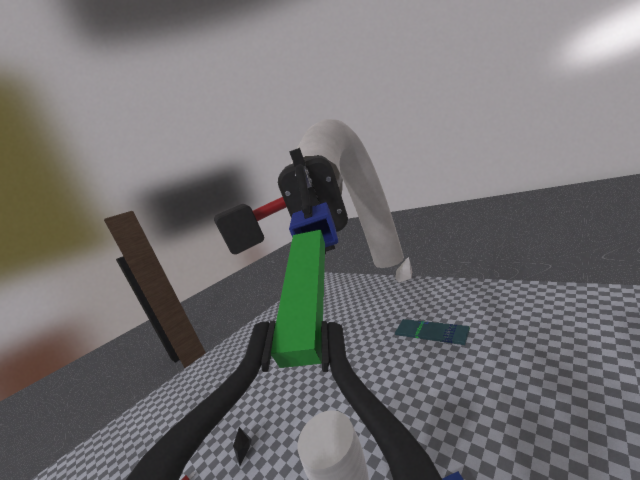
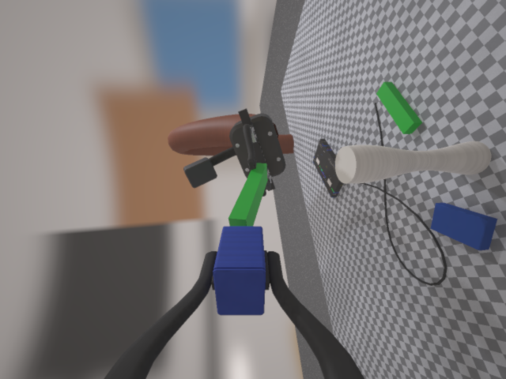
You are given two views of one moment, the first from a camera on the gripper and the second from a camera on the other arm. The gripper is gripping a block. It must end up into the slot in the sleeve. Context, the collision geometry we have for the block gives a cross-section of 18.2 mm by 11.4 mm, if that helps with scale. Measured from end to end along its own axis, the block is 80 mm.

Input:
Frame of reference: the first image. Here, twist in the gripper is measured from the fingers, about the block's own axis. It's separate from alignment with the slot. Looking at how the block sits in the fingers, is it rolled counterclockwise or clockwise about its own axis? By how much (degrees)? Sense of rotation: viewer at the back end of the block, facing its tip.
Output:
Counterclockwise, 16 deg
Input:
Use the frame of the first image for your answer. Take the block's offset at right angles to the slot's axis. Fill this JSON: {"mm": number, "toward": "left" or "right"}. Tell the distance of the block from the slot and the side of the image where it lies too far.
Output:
{"mm": 3.1, "toward": "left"}
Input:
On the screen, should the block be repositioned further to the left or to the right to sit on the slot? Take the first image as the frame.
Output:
It should be repositioned further to the right.
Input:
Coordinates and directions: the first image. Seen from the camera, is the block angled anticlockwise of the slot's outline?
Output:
No
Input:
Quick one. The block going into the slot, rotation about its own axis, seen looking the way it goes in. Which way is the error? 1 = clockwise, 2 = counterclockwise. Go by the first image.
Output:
1
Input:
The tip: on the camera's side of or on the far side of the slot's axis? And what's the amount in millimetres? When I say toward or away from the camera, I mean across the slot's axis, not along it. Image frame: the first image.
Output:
Camera's side, 2.5 mm
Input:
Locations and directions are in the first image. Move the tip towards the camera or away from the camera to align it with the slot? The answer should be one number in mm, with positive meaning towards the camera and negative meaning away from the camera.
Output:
-2.5
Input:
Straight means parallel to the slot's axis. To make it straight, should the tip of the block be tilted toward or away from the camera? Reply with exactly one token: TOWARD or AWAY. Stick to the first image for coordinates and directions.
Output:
AWAY
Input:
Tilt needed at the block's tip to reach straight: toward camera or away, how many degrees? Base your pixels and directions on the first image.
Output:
Away, 14°
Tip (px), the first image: (309, 239)
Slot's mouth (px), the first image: (314, 235)
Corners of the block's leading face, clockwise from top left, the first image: (292, 235), (320, 229), (325, 243), (298, 248)
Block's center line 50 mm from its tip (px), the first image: (302, 300)
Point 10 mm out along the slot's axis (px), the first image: (314, 241)
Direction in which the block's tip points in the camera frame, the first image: [0.03, -0.60, 0.80]
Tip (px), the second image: (238, 229)
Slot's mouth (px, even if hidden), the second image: (243, 246)
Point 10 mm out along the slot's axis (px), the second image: (243, 235)
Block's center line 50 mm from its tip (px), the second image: (254, 188)
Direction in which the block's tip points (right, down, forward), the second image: [-0.21, 0.54, -0.82]
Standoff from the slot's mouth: 13.5 mm
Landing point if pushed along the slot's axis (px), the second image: (237, 243)
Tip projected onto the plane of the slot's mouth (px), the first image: (309, 232)
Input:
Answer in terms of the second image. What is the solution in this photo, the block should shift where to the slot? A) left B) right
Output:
B
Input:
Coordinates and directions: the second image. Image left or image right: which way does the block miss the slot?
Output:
Image left
